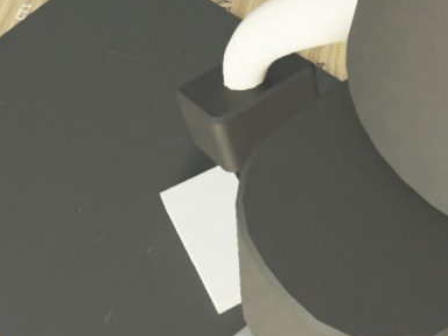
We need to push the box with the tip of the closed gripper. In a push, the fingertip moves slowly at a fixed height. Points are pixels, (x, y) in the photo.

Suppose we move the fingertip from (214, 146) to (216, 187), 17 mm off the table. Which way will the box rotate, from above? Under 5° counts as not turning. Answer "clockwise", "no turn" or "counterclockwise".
no turn
